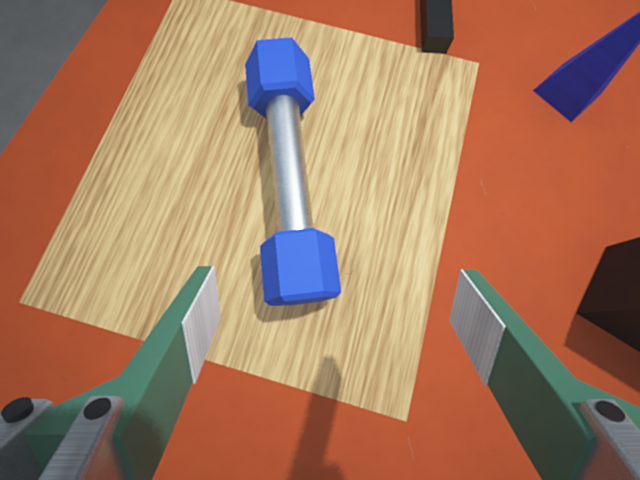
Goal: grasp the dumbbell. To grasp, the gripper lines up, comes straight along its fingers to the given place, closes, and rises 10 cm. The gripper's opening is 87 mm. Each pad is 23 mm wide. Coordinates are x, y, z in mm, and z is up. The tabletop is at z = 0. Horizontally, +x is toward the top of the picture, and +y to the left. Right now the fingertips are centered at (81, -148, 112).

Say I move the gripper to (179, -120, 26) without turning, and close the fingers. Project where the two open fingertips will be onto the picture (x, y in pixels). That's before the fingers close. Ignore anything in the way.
(220, 161) and (348, 163)

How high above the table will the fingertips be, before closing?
26 mm

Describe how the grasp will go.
It's held firmly, and lifts cleanly.

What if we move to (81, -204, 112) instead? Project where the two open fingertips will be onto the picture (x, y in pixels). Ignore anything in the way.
(368, 293) and (601, 296)

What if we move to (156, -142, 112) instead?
(215, 112) and (421, 116)

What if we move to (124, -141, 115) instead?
(206, 180) and (428, 184)

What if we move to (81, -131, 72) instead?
(203, 301) and (384, 303)

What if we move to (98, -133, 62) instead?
(216, 269) and (383, 271)

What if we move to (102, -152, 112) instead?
(230, 236) and (457, 240)

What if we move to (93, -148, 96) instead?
(230, 267) and (436, 269)
